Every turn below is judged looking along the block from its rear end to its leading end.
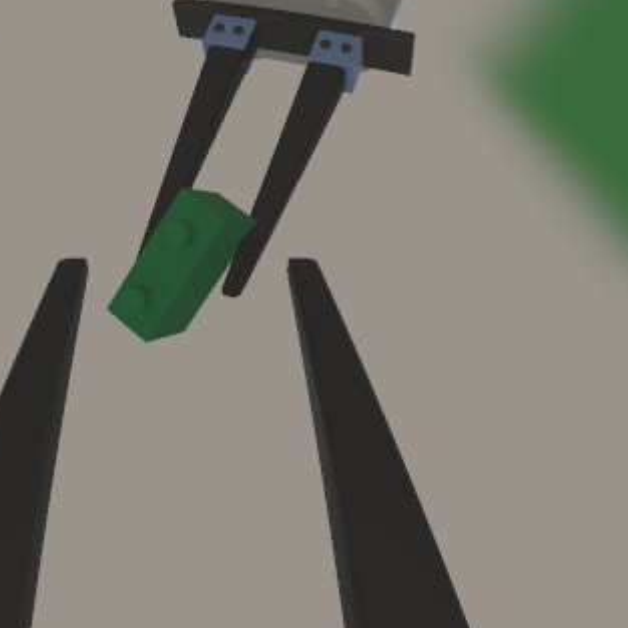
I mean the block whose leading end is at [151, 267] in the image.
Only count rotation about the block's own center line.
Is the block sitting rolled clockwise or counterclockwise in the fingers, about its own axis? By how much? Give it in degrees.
22° counterclockwise
